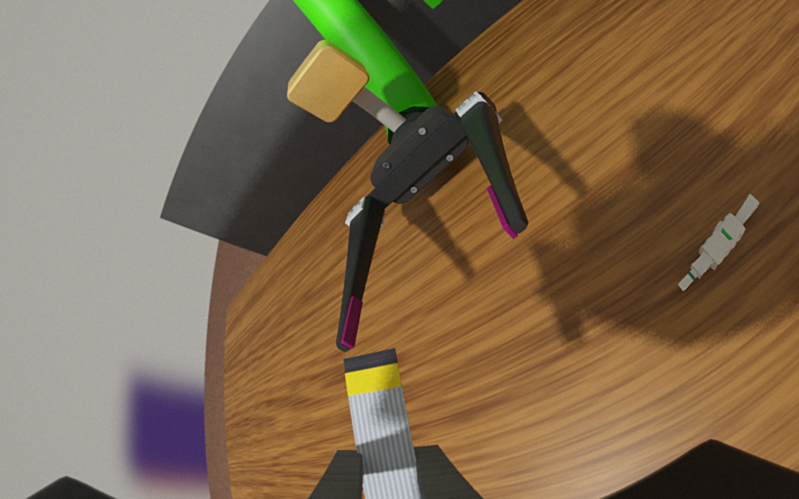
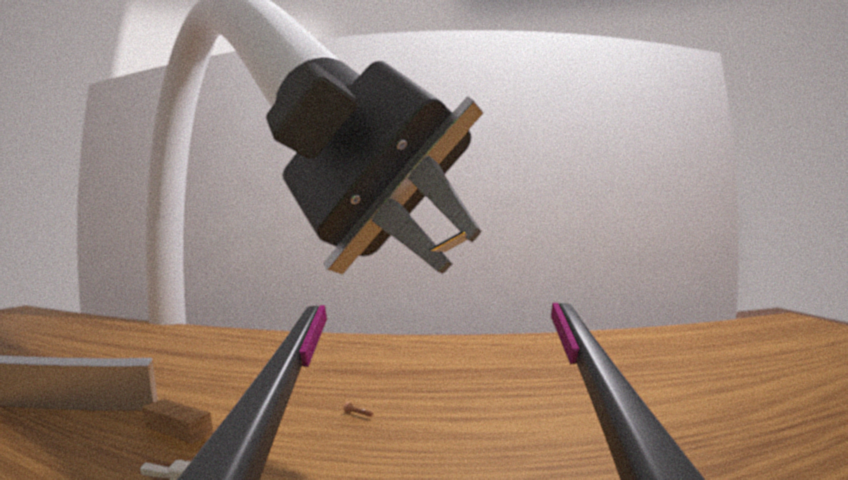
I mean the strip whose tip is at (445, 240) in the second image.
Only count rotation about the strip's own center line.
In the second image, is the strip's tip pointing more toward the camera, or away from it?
Toward
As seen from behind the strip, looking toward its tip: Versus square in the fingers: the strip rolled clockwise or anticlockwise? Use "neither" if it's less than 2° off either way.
Anticlockwise
